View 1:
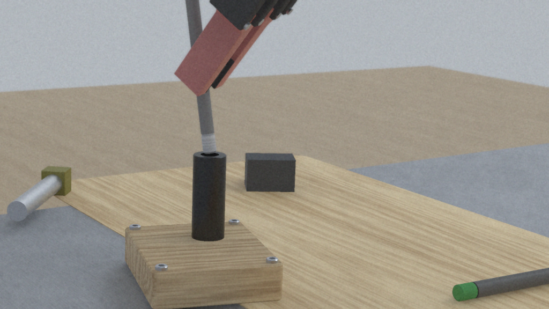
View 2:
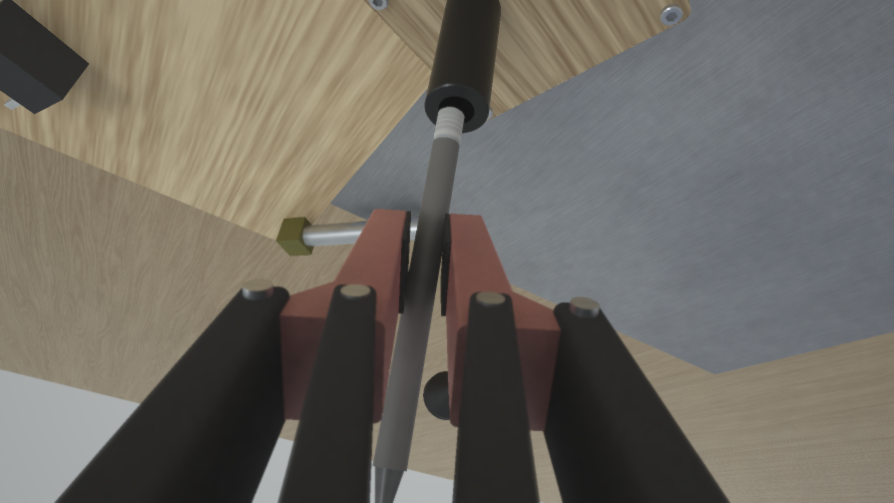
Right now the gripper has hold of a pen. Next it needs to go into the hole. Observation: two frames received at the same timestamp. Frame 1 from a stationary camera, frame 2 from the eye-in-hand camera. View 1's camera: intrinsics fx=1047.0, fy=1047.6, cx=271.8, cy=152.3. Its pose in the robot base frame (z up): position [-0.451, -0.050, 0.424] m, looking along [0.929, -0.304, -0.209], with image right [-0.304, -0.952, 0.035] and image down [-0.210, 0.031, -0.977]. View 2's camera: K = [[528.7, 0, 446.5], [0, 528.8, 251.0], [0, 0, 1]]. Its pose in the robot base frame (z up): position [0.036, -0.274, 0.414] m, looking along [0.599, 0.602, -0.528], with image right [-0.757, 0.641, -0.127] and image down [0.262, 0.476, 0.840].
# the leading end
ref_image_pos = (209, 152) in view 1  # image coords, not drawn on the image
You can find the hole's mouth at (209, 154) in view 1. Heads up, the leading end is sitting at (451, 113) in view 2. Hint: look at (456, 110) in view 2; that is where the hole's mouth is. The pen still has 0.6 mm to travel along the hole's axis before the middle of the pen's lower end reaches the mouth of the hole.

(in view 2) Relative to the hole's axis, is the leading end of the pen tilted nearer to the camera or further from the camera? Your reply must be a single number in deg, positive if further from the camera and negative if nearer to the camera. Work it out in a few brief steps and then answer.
If it were straight, the pen would be seen about 44° from end-on
It's seen about 53° from end-on
Its tail end leans 53 - 44 = 9° further from the camera, so its leading end points nearer to the camera
=> -9

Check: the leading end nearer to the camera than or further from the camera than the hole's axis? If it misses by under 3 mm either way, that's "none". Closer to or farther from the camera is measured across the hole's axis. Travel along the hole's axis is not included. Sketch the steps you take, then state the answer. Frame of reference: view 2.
View 2: leading end at (451, 113), hole at (456, 110)
View 1: leading end at (209, 152), hole at (209, 154)
Let g be the gap along the axis, d the offset away from view 2's camera, and s the offset to the right in view 2
s ≈ -1.2 mm
In view 2 it looks 0.9 mm out along the axis: 0.69 g + 0.73 d = 0.9
In view 1 it looks 0.9 mm out along the axis: 0.98 g + 0.11 d - 0.18 s = 0.9
Solving: g = 0.6 mm, d = 0.6 mm
=> none

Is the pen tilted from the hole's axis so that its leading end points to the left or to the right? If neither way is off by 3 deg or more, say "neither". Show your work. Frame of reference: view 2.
Leading end at (451, 113)
50 mm back along its center line: (424, 270)
If it were straight, that would be at (426, 256)
The difference has a component of 0.2 px to the left
At about 3.98 px/mm, that's 0.2 / 3.98 = 0.1 mm
Its tail end leans asin(0.1 / 50) = 0° that way
=> neither
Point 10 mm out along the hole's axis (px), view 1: (210, 137)
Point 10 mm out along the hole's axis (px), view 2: (452, 135)
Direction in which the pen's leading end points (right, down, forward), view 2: [0.15, -0.91, 0.38]
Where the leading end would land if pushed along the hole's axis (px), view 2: (451, 111)
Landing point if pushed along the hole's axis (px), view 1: (209, 153)

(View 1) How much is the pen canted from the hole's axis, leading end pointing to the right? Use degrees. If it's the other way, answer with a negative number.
8

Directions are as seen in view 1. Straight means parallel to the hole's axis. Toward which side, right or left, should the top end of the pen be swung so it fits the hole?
right
